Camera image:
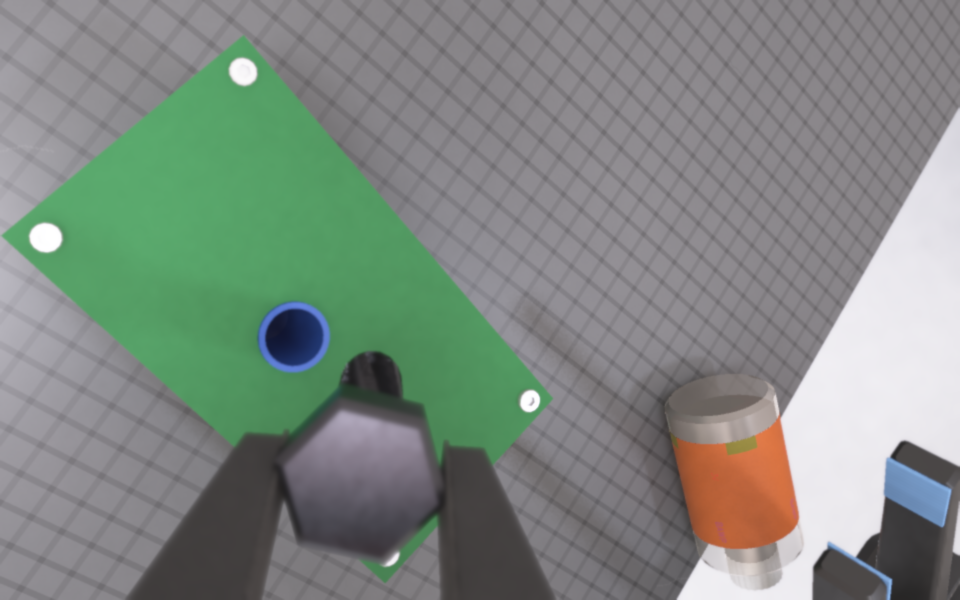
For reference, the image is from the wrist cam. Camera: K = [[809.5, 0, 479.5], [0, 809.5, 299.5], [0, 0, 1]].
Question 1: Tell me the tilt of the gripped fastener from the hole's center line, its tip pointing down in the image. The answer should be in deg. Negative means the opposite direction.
+1

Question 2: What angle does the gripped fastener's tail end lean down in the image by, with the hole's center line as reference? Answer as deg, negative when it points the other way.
-1

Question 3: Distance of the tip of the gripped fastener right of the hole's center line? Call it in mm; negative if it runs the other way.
+9.3

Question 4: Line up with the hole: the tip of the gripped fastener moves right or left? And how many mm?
9.3 mm left

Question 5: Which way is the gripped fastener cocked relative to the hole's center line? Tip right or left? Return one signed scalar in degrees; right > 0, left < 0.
+18

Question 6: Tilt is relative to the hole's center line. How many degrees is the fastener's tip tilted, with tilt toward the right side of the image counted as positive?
18°

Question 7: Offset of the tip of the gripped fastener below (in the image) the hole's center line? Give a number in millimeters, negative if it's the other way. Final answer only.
+5.0

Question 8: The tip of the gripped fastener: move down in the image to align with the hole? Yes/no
No
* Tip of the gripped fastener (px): (371, 379)
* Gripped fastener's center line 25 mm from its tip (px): (369, 408)
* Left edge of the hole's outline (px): (265, 339)
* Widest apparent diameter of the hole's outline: 60 px
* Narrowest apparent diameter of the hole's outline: 57 px
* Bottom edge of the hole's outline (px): (295, 366)
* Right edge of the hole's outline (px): (323, 335)
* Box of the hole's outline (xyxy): [265, 308, 323, 366]
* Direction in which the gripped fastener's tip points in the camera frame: [-0.11, -0.10, 0.99]
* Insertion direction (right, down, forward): [-0.42, -0.11, 0.90]
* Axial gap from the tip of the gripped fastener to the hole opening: 26.9 mm
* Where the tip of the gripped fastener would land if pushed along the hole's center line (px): (336, 356)
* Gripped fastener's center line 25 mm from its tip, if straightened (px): (415, 408)
